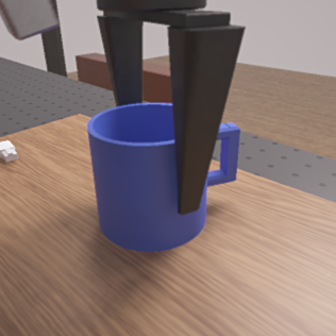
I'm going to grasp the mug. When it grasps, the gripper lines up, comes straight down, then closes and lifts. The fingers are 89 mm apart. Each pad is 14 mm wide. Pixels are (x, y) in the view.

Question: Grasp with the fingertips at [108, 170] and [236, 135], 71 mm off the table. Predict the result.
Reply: It slips out as the fingers close.
